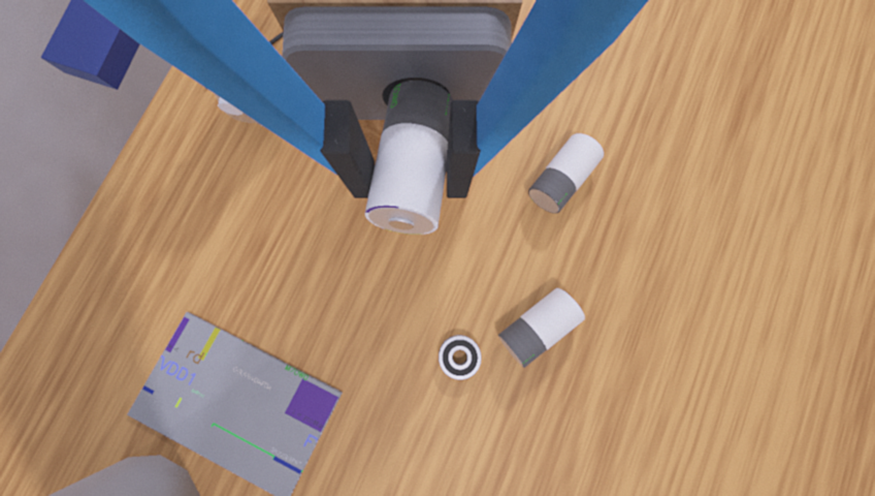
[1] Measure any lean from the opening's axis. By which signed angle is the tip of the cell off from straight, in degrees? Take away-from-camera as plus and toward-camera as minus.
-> +8.1°

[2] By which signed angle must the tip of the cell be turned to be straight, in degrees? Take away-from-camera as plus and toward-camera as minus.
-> -8.1°

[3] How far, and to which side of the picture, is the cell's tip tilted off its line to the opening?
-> 8.4° to the right

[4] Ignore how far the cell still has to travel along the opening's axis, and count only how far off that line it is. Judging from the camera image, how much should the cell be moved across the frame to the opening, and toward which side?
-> 2.4 mm toward the left
